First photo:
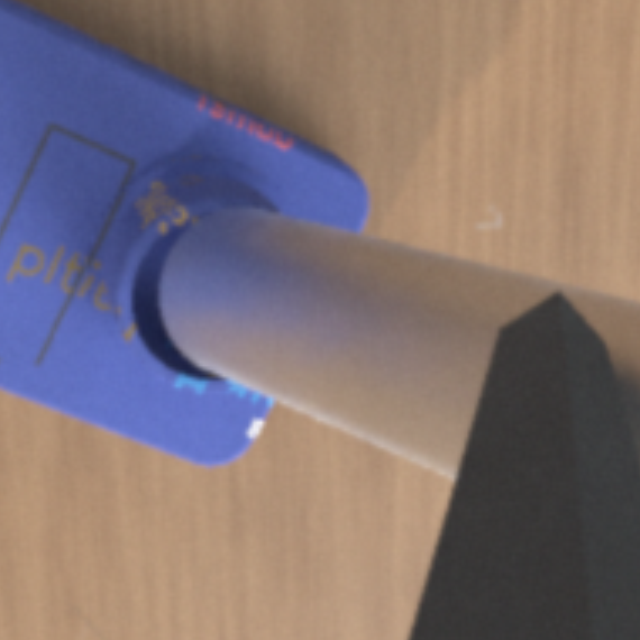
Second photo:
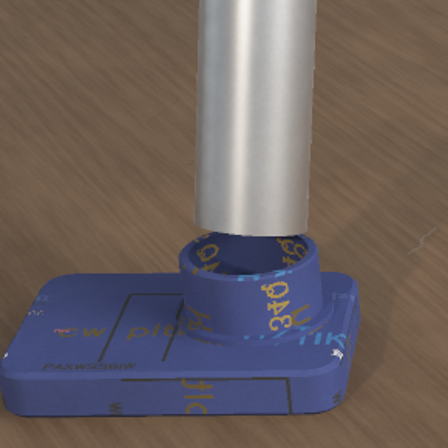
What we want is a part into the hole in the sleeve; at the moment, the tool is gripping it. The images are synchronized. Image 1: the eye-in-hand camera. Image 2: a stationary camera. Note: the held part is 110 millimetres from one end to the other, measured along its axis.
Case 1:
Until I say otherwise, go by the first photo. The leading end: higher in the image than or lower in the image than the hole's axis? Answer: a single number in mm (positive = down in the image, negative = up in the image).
-2
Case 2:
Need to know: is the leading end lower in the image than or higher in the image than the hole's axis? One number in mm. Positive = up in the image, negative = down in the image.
2
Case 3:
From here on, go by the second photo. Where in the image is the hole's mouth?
(248, 251)
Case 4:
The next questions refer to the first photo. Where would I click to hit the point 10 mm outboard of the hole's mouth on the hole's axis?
(236, 323)
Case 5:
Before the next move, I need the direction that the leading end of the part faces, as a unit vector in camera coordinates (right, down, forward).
[-0.48, -0.22, 0.85]
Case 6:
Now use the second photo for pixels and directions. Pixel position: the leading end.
(251, 225)
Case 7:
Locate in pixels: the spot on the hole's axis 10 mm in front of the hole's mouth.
(242, 201)
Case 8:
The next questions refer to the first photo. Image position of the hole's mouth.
(219, 297)
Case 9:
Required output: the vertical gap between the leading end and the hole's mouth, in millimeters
4 mm
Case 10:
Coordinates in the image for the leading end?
(239, 291)
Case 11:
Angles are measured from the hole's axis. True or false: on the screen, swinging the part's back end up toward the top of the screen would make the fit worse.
True
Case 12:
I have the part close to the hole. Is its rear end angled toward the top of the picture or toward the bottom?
Top
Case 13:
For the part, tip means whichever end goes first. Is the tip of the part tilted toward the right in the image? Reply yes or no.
no
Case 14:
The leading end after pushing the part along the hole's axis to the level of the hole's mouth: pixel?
(232, 281)
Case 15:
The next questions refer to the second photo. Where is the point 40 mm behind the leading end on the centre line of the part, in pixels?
(258, 8)
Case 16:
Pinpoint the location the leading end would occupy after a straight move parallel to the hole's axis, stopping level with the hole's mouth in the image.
(253, 245)
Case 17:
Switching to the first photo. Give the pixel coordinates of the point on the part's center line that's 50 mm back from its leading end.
(432, 357)
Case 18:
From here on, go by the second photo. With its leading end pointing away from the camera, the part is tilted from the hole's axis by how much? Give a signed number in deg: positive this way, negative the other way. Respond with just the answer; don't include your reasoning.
-12
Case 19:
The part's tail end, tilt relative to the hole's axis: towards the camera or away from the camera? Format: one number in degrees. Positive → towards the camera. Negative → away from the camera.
-12
